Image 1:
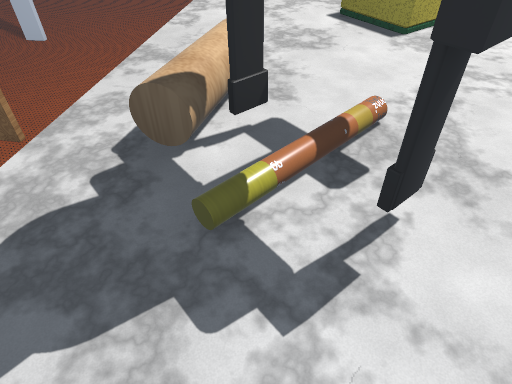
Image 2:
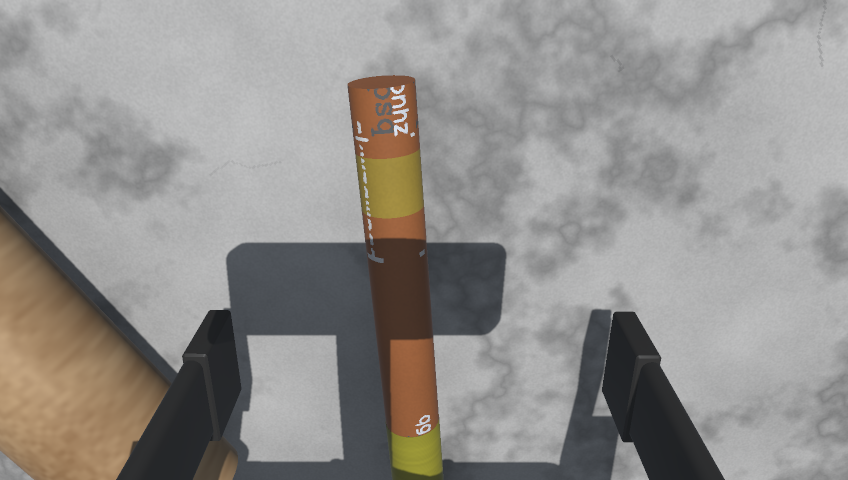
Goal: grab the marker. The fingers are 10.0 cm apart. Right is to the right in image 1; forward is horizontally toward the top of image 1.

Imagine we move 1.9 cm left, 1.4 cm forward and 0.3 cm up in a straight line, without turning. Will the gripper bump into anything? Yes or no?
Yes
